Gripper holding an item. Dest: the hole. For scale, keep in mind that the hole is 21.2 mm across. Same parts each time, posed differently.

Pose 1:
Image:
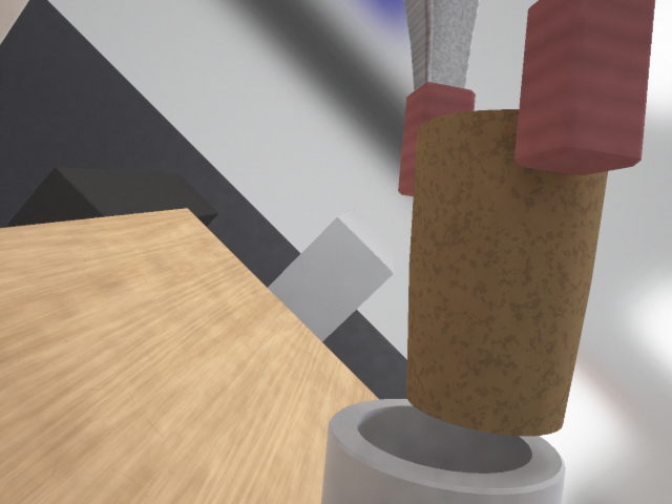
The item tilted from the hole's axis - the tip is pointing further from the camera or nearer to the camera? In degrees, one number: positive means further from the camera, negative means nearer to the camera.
1
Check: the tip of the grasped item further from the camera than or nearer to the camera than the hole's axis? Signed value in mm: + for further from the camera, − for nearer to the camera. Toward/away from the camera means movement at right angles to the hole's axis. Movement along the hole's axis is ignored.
-1.8
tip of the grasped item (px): x=481, y=406

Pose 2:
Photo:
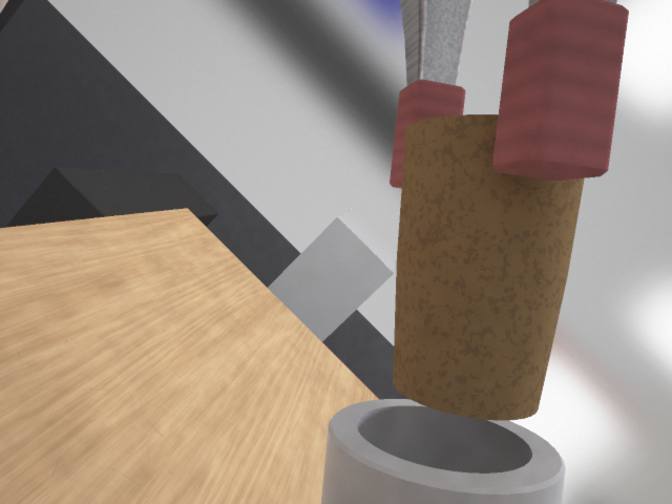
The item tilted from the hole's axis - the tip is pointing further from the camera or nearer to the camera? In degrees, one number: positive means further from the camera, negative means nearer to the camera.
2
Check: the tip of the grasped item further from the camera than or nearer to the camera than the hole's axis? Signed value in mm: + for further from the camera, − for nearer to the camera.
1.4
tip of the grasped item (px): x=463, y=392

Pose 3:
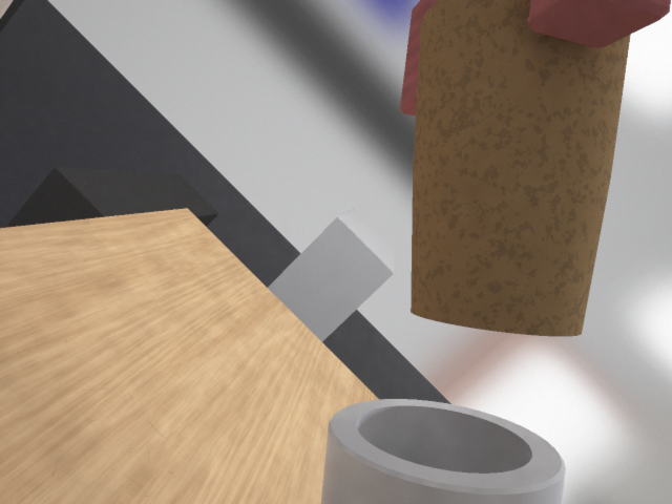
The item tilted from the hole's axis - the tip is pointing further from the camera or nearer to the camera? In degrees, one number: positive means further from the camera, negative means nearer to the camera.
0
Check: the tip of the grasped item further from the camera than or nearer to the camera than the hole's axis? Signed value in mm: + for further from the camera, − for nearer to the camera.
-6.2
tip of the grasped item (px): x=491, y=320

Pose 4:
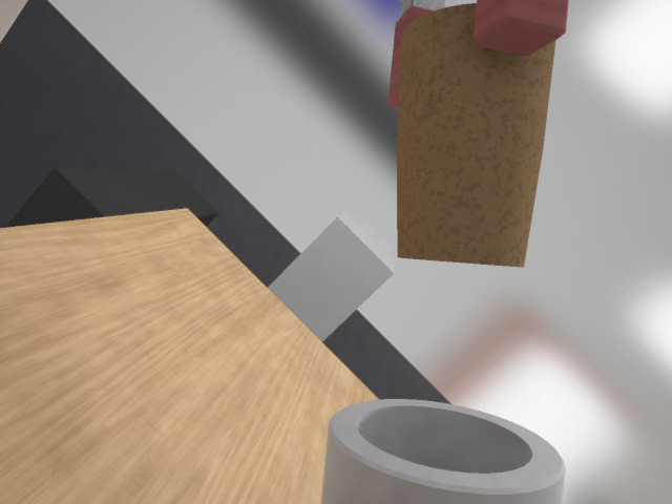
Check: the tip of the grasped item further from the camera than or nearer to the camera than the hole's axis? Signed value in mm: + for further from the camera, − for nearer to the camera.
10.2
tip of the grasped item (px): x=458, y=262

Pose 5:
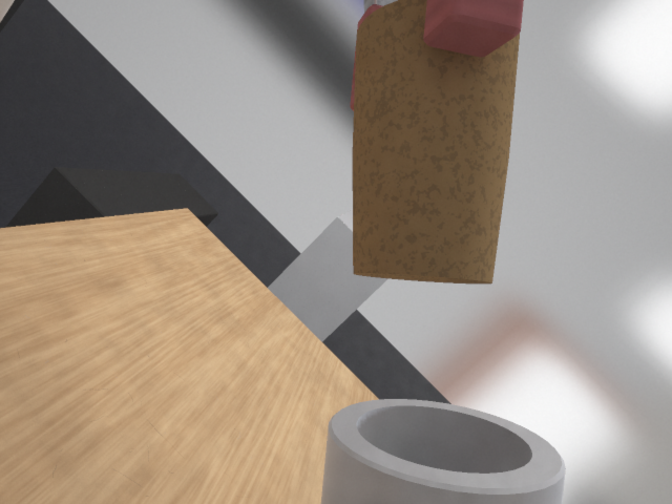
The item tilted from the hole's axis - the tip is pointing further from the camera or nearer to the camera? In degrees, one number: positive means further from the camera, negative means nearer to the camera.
-5
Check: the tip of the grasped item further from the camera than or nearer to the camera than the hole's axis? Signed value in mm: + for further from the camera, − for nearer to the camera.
1.8
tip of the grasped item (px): x=421, y=278

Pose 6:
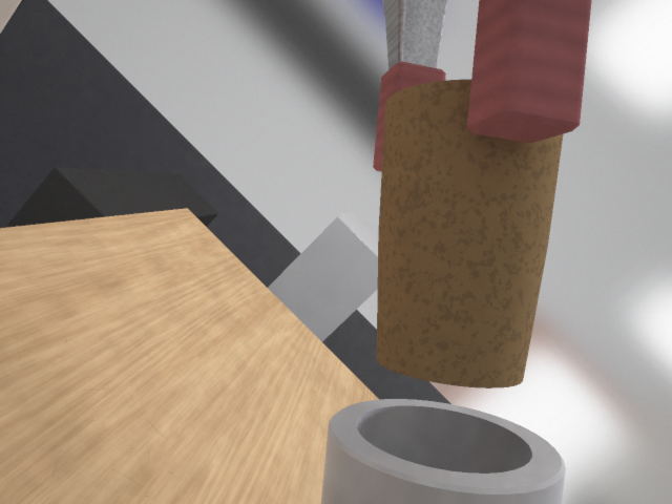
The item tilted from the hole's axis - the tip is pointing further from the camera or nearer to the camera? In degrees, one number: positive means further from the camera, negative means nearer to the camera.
0
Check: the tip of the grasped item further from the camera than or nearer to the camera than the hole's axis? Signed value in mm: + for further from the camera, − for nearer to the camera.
0.0
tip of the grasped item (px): x=447, y=367

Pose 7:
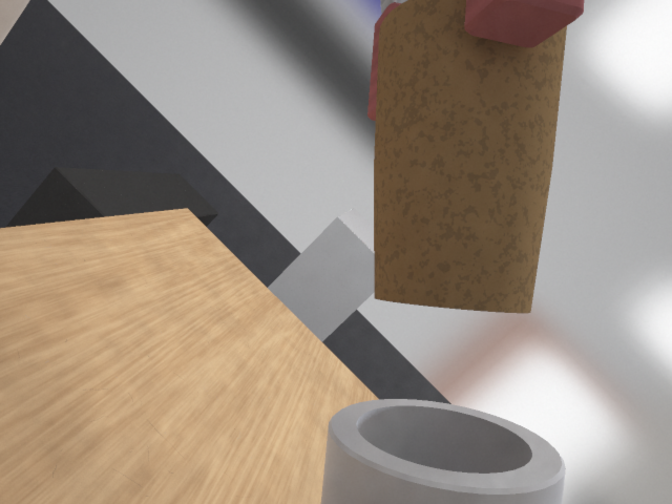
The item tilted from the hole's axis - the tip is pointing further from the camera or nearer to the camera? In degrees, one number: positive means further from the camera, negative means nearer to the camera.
-3
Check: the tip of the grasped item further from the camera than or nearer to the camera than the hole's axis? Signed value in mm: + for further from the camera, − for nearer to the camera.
-3.8
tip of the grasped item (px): x=449, y=304

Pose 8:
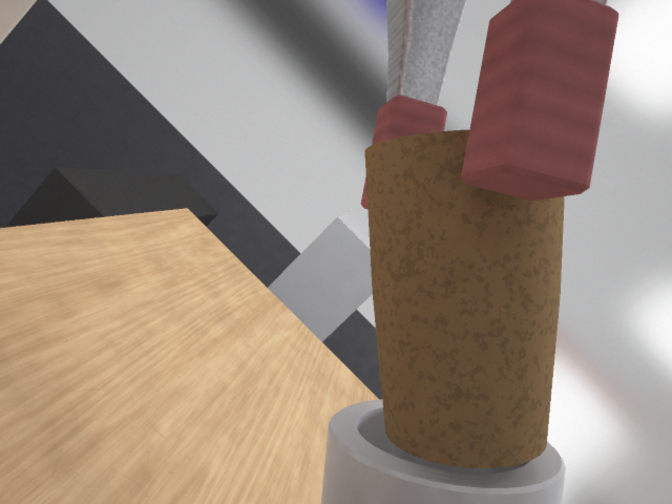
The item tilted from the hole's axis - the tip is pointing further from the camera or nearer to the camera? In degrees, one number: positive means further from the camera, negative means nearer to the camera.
4
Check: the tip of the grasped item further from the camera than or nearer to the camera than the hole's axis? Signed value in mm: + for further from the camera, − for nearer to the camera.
-4.5
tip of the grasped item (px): x=463, y=431
